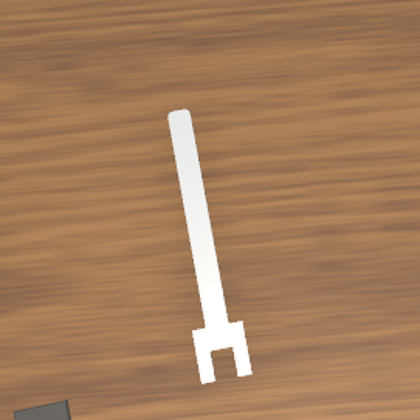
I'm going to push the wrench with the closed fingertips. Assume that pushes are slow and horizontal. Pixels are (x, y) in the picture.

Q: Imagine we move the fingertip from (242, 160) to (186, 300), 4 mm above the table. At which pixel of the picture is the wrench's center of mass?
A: (204, 255)

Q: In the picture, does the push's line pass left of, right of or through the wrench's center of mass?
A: Through it

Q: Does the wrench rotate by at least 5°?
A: No.
